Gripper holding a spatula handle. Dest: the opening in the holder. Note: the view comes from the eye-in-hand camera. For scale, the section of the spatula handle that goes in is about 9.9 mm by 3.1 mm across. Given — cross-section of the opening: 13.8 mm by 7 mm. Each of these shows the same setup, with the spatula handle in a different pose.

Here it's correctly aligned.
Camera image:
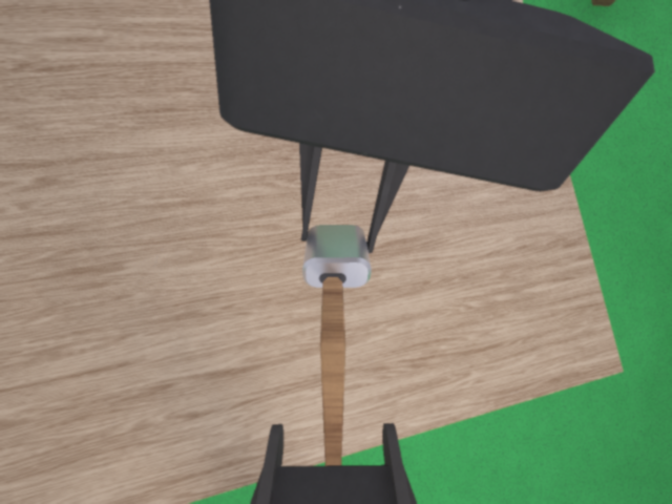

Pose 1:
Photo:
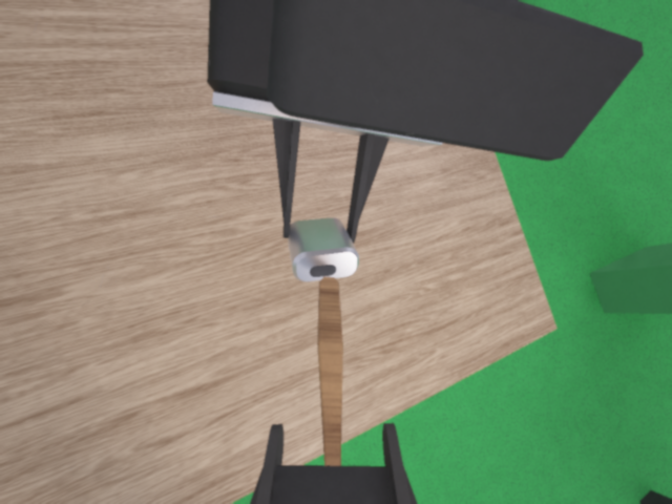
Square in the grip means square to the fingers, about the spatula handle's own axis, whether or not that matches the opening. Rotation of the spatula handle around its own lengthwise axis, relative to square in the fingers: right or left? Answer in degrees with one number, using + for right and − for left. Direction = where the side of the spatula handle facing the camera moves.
5.0
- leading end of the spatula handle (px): x=329, y=278
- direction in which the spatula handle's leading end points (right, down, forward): [-0.03, -0.53, 0.85]
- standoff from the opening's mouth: 0.004 m
